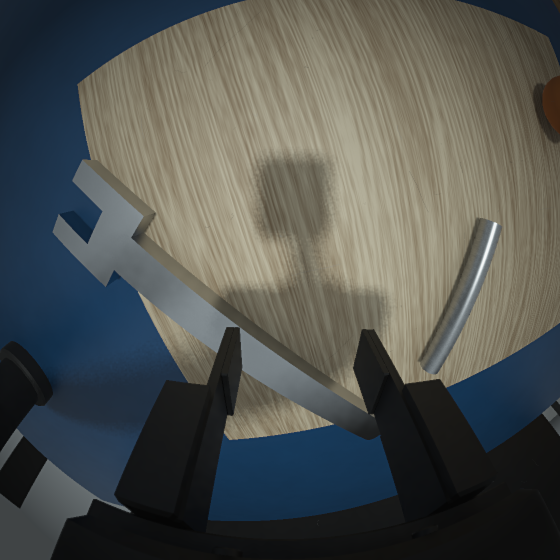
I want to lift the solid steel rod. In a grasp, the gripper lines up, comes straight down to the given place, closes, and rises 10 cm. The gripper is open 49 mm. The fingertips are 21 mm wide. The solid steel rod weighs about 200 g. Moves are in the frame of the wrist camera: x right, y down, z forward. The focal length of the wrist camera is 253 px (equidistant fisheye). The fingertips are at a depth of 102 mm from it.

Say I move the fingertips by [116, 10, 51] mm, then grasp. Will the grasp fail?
No.
